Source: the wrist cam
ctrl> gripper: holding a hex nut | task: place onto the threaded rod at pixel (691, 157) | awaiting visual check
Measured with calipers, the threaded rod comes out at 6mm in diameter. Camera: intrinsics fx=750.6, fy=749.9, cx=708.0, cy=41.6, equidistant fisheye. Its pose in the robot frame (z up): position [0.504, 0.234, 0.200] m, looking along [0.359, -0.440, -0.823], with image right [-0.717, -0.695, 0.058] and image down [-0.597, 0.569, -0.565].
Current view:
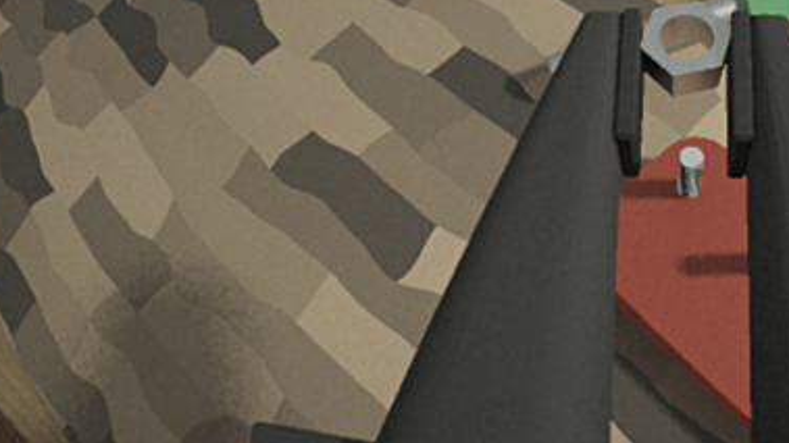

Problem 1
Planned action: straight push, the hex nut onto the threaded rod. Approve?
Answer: No. Shift the hex nut 2.2 mm to the right and 29.9 mm away from the viewer. Then push it straight on.
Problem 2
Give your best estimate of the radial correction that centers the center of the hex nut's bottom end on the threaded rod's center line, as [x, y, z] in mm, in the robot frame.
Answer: [18.0, -24.0, 0.0]
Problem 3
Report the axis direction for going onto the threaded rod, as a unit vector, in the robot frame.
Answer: [0.00, 0.00, -1.00]
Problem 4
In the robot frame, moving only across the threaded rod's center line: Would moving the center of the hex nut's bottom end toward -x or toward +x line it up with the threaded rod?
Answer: +x
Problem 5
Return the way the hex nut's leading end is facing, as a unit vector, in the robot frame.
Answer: [0.00, 0.00, -1.00]
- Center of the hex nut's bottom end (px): [685, 60]
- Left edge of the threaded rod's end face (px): [679, 156]
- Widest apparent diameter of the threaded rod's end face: 24 px
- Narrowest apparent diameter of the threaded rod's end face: 21 px
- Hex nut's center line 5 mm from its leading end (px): [686, 37]
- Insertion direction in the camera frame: [-0.06, 0.56, 0.82]
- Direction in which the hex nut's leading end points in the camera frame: [-0.05, 0.57, 0.82]
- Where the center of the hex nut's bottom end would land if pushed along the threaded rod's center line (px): [673, 273]
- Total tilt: 0°
